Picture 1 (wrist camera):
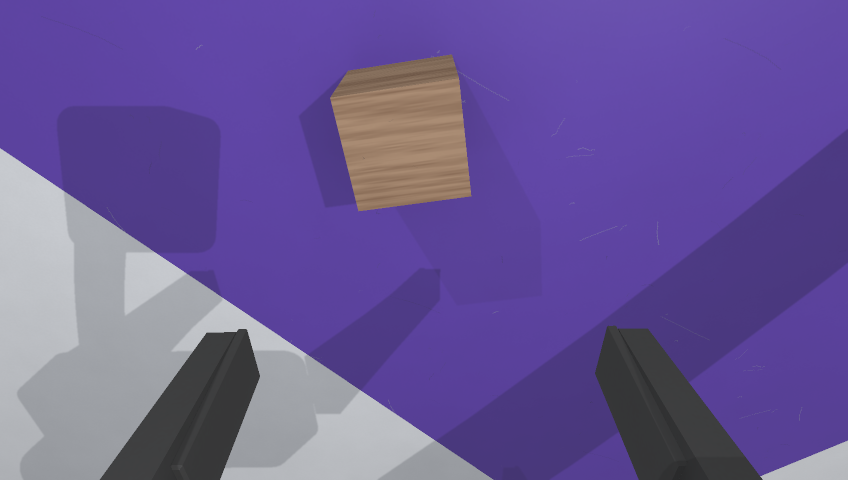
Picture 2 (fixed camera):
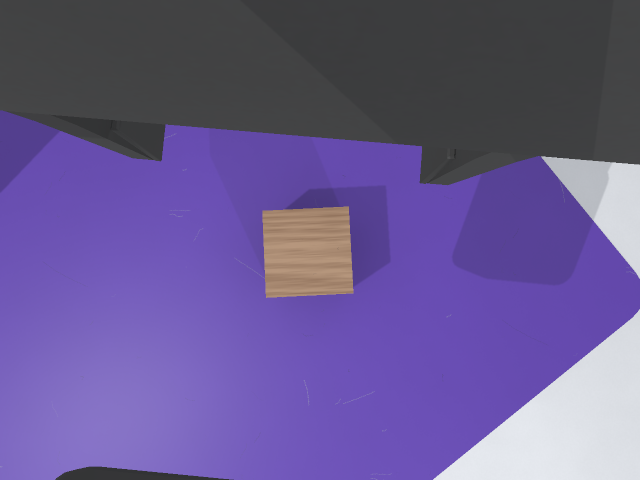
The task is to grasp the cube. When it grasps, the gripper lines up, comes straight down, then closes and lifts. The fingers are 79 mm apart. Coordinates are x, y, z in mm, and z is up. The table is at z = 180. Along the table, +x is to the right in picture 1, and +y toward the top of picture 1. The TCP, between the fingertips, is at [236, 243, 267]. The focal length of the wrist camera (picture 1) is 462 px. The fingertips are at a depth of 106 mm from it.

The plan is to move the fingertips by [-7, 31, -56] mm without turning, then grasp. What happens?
It's held firmly, and lifts cleanly.
